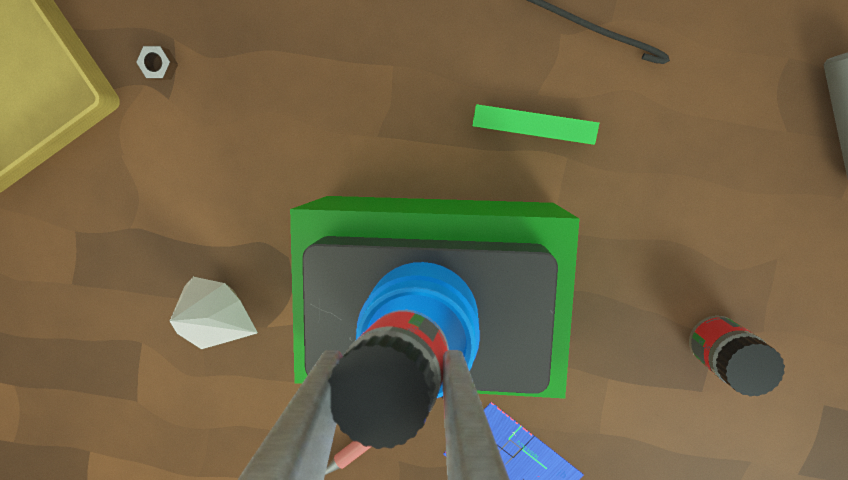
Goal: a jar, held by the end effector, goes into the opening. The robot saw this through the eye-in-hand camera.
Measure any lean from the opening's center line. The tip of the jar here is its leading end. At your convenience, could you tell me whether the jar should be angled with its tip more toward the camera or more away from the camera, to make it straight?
Toward

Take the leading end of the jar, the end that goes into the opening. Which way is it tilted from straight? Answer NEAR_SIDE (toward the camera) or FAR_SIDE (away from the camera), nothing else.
FAR_SIDE

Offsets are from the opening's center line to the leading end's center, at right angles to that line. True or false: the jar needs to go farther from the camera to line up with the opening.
True

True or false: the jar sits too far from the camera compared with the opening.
False

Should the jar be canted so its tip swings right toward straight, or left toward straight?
Left

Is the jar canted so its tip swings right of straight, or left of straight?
Right

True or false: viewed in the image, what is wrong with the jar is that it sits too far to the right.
False

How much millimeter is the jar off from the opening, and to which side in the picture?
2.7 mm to the left
